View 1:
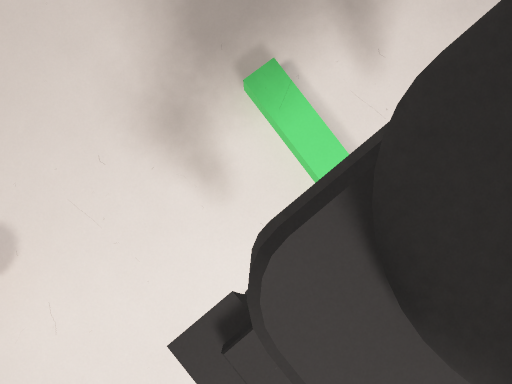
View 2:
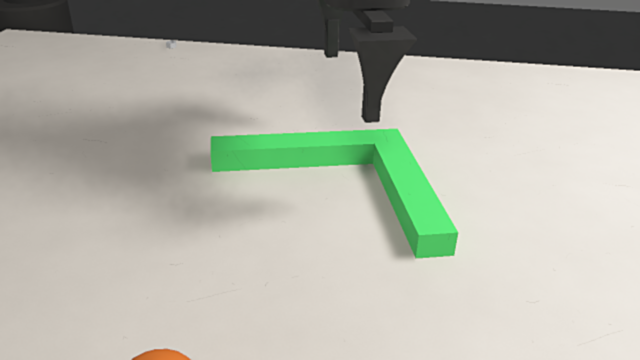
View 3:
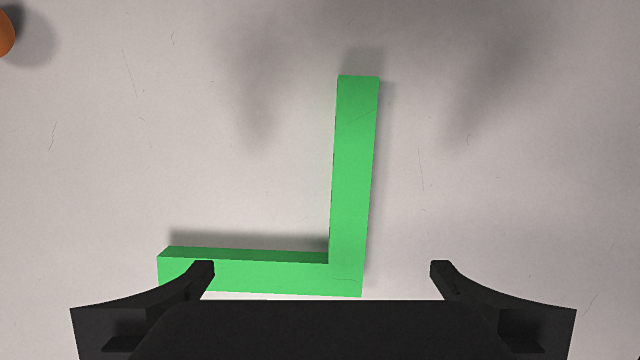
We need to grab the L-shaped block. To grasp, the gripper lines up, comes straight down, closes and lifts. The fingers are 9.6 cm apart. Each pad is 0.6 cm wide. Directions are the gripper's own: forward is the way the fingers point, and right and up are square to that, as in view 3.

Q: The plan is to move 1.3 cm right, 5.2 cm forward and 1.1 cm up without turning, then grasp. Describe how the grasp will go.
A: It's held firmly, and lifts cleanly.

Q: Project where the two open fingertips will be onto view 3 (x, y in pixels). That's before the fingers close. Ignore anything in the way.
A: (263, 208) and (423, 209)
